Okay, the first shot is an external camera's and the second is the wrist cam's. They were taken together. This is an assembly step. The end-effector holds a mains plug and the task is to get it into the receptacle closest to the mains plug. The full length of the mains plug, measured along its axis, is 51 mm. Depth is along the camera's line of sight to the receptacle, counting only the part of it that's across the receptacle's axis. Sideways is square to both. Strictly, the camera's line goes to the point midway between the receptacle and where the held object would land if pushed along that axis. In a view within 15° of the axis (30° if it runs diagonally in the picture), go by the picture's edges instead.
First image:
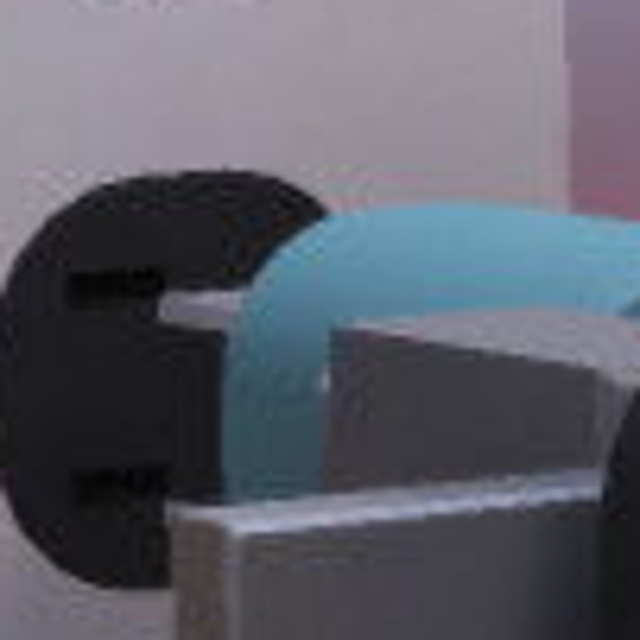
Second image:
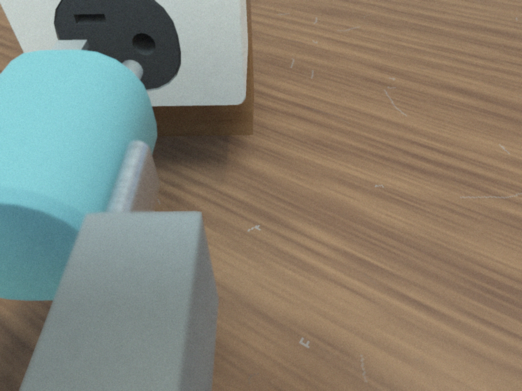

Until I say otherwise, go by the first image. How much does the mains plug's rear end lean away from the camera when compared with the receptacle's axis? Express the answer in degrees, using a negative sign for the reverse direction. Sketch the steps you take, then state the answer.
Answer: If it were straight, the mains plug would be seen about 32° from end-on
It's seen about 32° from end-on
Its rear end leans 32 - 32 = 0°
So: 0

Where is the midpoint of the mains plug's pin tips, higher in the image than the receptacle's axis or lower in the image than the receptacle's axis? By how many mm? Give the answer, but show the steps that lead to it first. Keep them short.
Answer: Tip at [271, 399], receptacle at [186, 380]
Gap along the axis ≈ 11.0 mm
Pushed straight in, it lands at [181, 383]
Its miss has a component of 3.5 px down in the image
Scale that way ≈ 15.63 px/mm
Offset = 3.5 / 15.63 = 0.2 mm
So: 0.2 mm lower

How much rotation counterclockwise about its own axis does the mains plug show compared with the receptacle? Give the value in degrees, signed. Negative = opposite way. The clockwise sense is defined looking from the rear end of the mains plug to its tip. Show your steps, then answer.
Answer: Across its tip, its midline runs from [269, 286] to [274, 512]
Matched to the receptacle, that would run from [269, 286] to [274, 512]
So it's rolled about 0°
So: 0

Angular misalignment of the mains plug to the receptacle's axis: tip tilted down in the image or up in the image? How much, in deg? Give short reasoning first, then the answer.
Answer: Tip at [271, 399]
10 mm back along its center line: [357, 414]
If it were straight, that would be at [357, 414]
The difference has a component of 0.0 px down in the image
At about 16.34 px/mm, that's 0.0 / 16.34 = 0.0 mm
Its rear end leans asin(0.0 / 10) = 0° that way
So: 0°

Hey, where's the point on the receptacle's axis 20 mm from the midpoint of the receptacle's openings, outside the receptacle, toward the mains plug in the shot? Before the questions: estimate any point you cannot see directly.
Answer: [353, 410]

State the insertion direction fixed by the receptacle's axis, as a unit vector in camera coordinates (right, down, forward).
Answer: [-0.48, -0.04, 0.88]

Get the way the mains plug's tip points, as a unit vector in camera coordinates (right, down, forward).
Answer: [-0.48, -0.04, 0.88]

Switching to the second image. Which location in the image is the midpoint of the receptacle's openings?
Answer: [119, 44]

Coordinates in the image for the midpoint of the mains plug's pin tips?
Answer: [106, 68]

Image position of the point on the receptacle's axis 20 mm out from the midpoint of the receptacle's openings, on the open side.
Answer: [97, 90]

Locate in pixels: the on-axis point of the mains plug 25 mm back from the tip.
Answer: [71, 140]

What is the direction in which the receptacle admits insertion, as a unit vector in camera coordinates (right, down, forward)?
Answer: [-0.01, -0.73, 0.68]

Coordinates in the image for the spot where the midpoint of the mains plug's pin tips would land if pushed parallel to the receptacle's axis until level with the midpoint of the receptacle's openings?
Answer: [118, 45]
